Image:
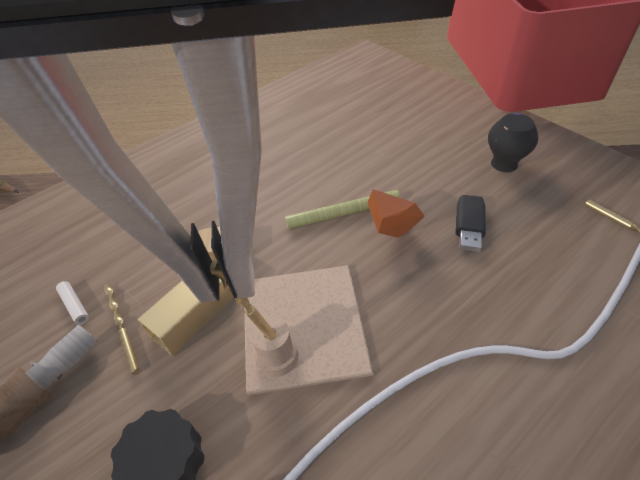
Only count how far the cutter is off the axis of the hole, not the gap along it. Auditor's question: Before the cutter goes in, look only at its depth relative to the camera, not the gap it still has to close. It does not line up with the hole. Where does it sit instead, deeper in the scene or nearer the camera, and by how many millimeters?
Nearer the camera, 2.2 mm
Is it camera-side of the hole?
Yes.
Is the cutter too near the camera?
Yes
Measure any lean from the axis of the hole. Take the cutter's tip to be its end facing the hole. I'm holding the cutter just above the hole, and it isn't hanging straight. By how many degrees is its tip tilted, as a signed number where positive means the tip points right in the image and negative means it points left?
11°
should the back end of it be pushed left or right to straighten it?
right
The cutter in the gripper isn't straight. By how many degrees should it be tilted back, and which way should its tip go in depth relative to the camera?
2°, tip toward the camera
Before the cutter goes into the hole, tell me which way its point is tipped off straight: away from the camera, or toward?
Away
